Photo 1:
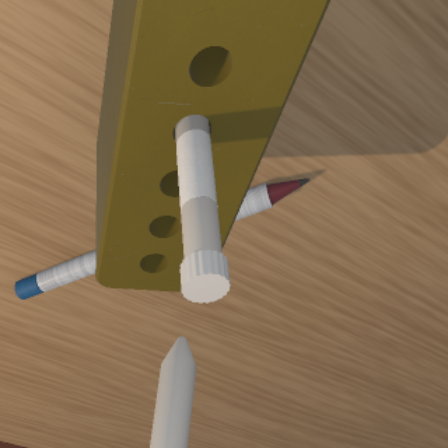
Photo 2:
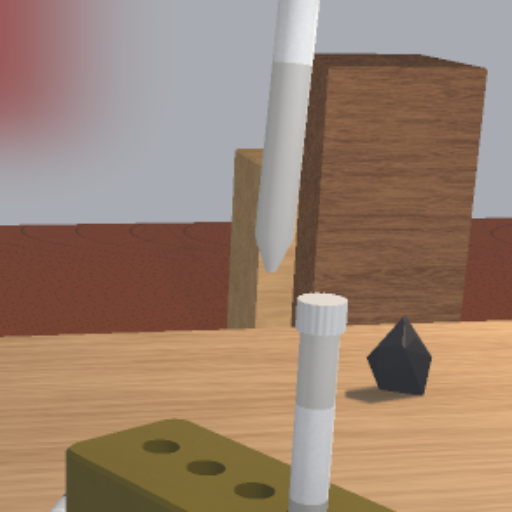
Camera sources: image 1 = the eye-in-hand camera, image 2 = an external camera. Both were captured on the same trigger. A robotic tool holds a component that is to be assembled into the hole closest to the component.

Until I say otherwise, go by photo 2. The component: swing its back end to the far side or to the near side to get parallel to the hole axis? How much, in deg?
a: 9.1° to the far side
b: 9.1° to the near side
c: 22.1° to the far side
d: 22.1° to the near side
b
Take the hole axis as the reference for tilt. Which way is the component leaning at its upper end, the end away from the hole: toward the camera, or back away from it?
Back away from it
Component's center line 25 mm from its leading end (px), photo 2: (282, 154)
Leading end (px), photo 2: (270, 272)
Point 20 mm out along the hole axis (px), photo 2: (258, 408)
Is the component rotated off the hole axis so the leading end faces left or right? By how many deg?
2.8° left
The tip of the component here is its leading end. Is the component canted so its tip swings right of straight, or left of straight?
Left
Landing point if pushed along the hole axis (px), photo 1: (172, 183)
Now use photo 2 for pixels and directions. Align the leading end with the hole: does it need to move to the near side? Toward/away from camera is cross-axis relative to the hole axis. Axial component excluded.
Yes
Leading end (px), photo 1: (182, 338)
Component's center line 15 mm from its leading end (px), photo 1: (175, 394)
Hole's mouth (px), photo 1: (177, 183)
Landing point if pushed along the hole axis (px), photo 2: (258, 489)
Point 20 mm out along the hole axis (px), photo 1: (180, 239)
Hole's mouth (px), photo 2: (254, 490)
